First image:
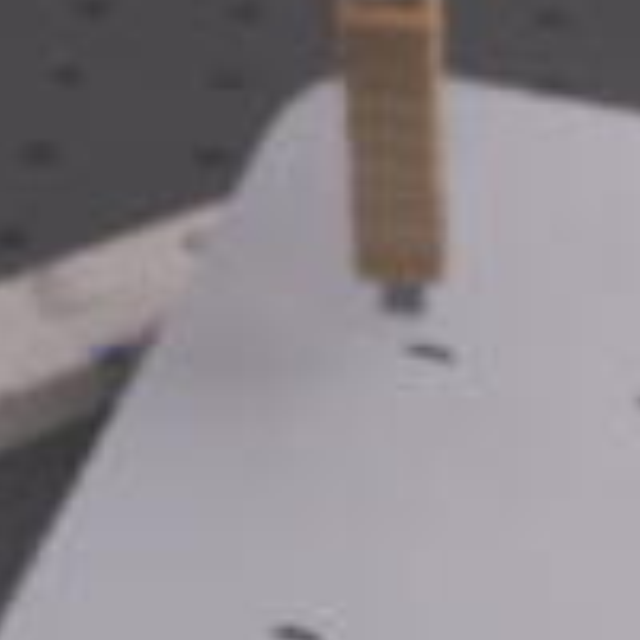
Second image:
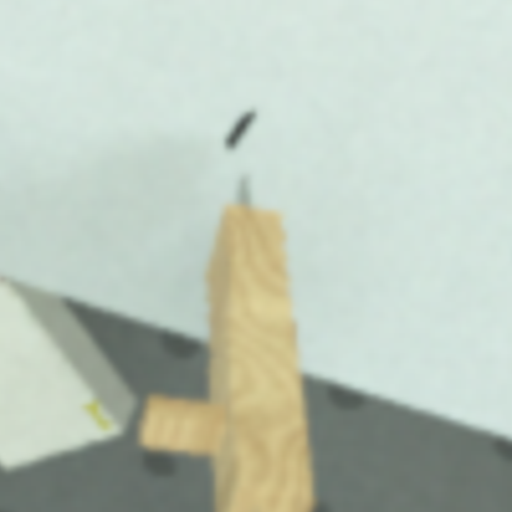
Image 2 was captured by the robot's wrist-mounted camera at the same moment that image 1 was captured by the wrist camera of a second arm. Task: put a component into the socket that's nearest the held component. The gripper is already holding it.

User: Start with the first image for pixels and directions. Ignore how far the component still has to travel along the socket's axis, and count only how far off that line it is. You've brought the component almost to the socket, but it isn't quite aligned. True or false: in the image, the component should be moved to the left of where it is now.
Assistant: False

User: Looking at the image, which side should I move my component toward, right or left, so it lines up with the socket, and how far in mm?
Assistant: Right, 2 mm

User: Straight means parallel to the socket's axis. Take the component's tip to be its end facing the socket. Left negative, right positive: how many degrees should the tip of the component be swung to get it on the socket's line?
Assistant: 5°

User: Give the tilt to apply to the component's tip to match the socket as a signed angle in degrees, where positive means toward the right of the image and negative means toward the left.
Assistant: +5°
